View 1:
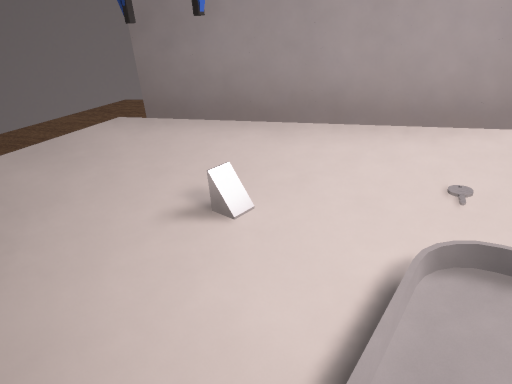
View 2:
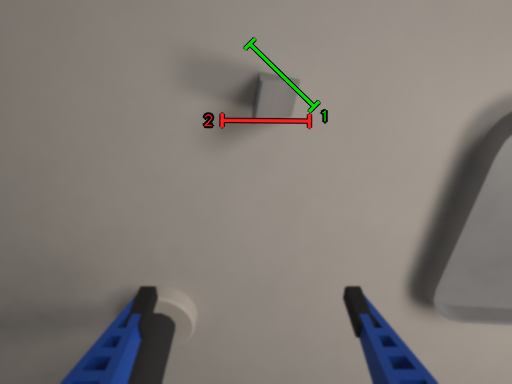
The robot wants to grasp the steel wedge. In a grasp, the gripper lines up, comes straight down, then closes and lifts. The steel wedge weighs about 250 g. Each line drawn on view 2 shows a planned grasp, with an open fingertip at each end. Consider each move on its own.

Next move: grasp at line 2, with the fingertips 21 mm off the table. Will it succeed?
No

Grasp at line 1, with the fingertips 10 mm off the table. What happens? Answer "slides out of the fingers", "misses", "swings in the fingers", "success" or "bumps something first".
slides out of the fingers
